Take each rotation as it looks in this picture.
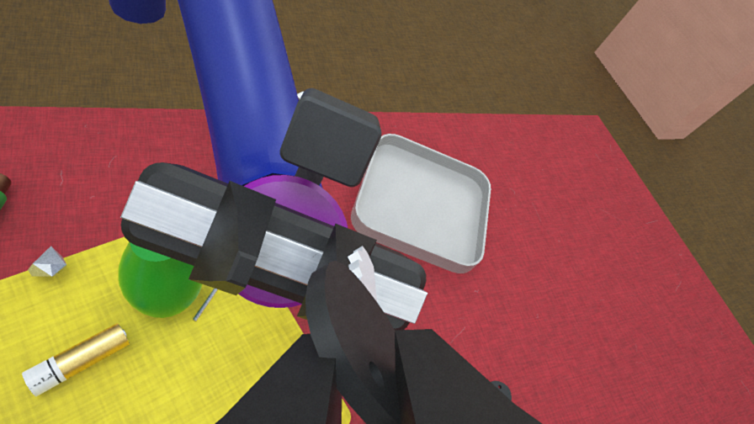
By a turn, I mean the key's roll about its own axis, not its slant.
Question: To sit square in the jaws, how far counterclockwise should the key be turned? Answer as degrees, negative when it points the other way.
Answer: -31
